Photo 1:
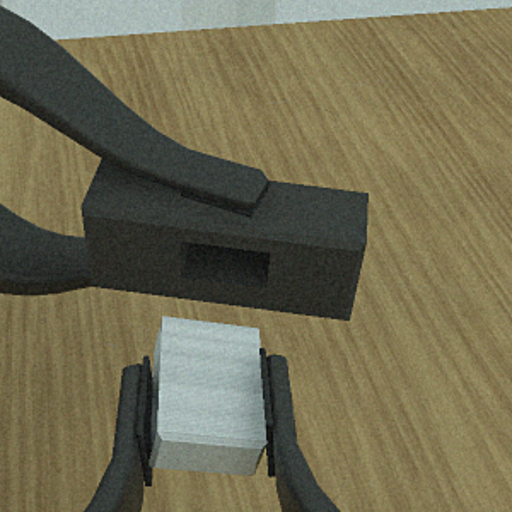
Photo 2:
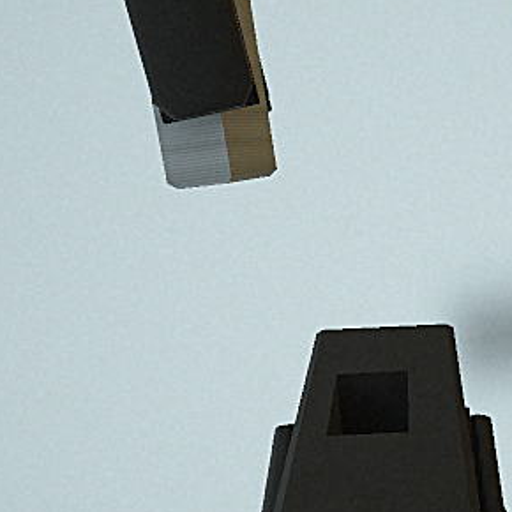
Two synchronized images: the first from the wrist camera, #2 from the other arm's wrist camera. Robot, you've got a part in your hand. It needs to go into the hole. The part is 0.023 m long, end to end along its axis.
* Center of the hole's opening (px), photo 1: (224, 265)
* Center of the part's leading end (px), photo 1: (206, 335)
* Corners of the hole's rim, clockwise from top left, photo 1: (180, 241), (270, 253), (266, 288), (180, 277)
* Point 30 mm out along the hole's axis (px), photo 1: (197, 389)
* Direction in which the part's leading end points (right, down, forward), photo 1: [-0.08, -0.63, 0.77]
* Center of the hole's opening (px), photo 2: (370, 401)
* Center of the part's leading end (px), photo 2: (226, 182)
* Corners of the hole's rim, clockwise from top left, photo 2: (336, 374), (407, 370), (408, 432), (326, 436)
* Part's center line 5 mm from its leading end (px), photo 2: (219, 141)
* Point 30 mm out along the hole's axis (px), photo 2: (353, 183)
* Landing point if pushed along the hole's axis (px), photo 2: (255, 402)
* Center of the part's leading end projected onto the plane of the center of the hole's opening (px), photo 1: (234, 208)
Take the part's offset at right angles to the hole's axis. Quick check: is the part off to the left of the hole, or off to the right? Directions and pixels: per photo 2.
It's off to the left.
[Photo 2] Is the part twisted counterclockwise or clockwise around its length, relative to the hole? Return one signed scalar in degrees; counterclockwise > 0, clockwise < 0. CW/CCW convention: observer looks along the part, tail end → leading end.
-10
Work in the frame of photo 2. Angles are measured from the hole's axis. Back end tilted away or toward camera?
away
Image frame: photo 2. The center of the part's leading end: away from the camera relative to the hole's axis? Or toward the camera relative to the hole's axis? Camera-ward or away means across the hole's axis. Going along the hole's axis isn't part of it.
Away
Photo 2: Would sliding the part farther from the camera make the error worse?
Yes
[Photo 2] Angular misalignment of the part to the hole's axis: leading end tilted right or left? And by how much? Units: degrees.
Right, 3°
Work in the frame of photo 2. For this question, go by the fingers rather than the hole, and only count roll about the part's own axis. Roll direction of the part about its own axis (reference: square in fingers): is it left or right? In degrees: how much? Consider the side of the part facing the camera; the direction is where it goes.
Left, 16°
